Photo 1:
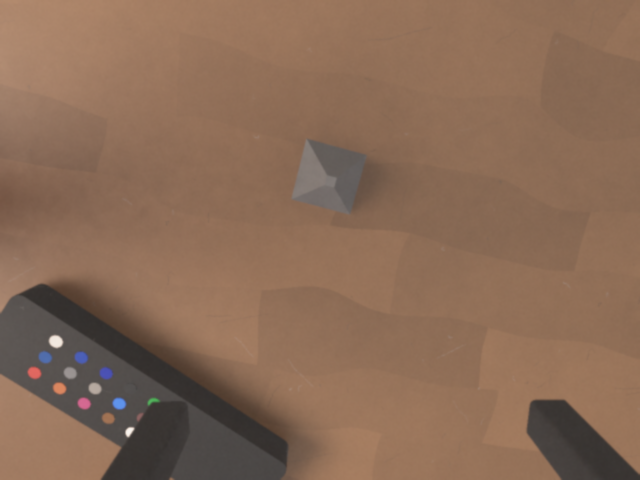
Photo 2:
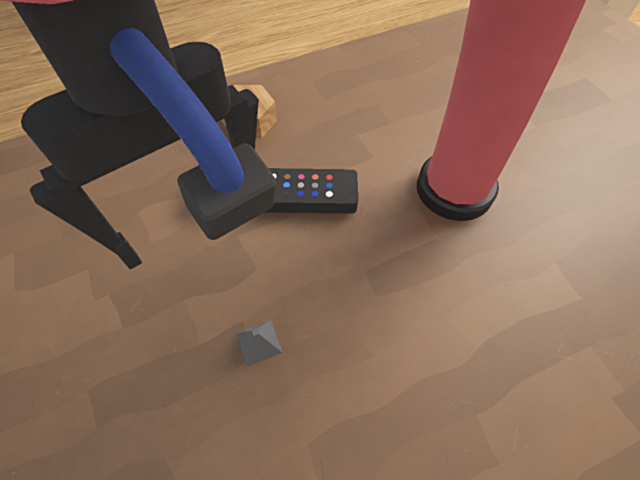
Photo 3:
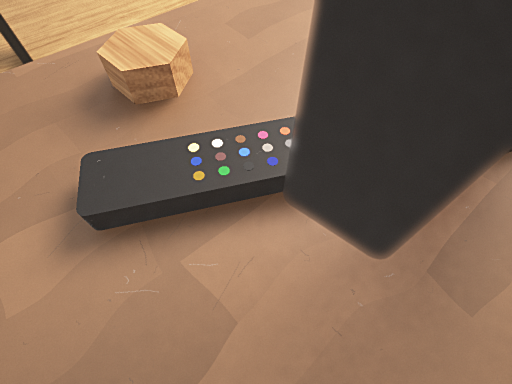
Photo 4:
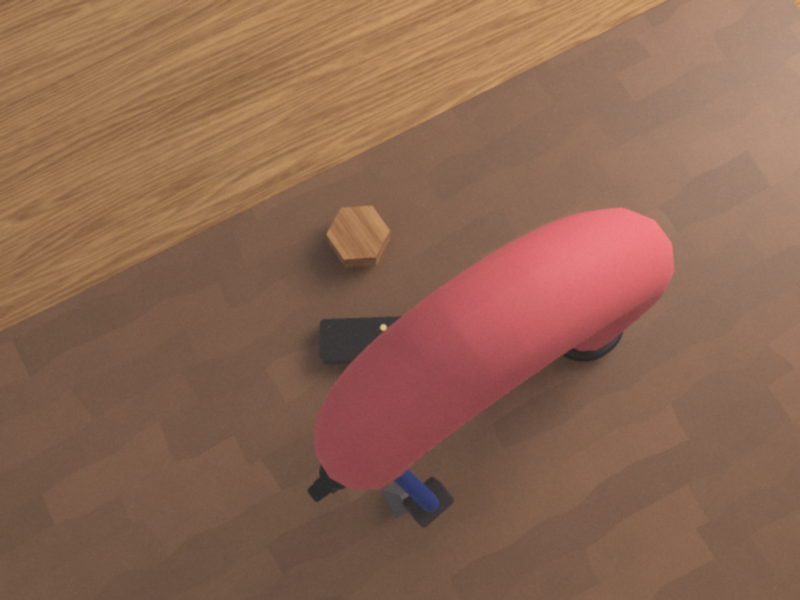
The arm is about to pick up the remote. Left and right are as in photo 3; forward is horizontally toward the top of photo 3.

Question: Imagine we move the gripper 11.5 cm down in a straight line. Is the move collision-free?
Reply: Yes.
